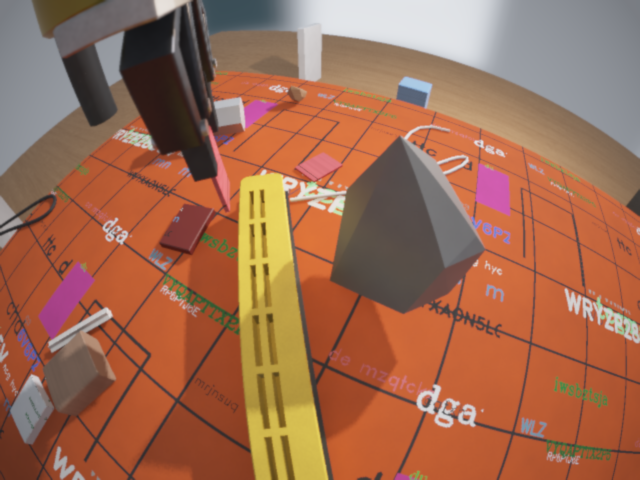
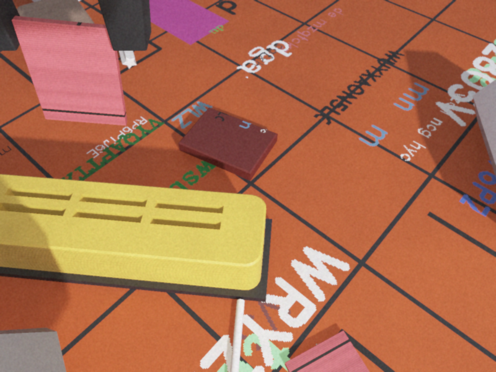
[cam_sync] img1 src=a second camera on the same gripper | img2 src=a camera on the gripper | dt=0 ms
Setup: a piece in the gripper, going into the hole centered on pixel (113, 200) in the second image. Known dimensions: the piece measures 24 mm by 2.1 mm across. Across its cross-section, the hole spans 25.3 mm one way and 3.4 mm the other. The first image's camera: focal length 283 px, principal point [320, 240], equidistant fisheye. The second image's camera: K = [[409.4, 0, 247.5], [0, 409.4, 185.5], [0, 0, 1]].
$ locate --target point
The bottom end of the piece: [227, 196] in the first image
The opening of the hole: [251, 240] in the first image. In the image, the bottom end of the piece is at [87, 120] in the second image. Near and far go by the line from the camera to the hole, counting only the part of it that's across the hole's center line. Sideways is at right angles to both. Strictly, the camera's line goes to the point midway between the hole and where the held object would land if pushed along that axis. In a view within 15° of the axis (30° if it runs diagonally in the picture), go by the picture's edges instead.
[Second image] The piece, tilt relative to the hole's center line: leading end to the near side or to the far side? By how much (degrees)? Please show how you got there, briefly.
If it were straight, the piece would be seen about 49° from end-on
It's seen about 50° from end-on
Its tail end leans 50 - 49 = 1° to the far side, so its leading end points to the near side
So: near side, 1 degree

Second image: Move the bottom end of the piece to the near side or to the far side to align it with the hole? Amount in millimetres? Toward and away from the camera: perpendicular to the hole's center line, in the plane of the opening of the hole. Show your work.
The second image: leading end at [87, 120], hole at [113, 200]
The first image: leading end at [227, 196], hole at [251, 240]
Let g be the gap along the axis, d the offset away from the second image's camera, and s the offset to the right in the second image
s ≈ 3.0 mm
In the second image it looks 25.7 mm out along the axis: 0.62 g + 0.78 d - 0.01 s = 25.7
In the first image it looks 23.5 mm out along the axis: 0.62 g - 0.3 d + 0.72 s = 23.5
Solving: g = 36.4 mm, d = 4.1 mm
So: near side, 4.1 mm

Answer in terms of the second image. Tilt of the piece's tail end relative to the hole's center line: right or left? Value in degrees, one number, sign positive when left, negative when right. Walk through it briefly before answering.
Leading end at [87, 120]
30 mm back along its center line: [64, 29]
If it were straight, that would be at [49, 33]
The difference has a component of 16.4 px right
At about 4.16 px/mm, that's 16.4 / 4.16 = 3.9 mm
Its tail end leans asin(3.9 / 30) = 7° that way, so its leading end points left
So: -7
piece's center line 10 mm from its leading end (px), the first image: [220, 179]
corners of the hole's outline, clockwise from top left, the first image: [248, 224], [254, 223], [255, 259], [249, 259]
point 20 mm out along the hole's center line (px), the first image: [244, 217]
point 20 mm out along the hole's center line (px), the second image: [97, 166]
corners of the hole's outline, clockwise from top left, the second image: [81, 193], [147, 199], [145, 207], [78, 201]
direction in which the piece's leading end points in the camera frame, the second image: [-0.11, 0.65, 0.76]
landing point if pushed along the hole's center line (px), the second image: [117, 189]
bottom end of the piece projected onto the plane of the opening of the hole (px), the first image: [243, 241]

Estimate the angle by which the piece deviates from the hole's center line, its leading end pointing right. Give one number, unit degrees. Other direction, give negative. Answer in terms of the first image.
+3

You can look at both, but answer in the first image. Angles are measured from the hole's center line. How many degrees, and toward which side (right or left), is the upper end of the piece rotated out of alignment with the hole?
3° to the left
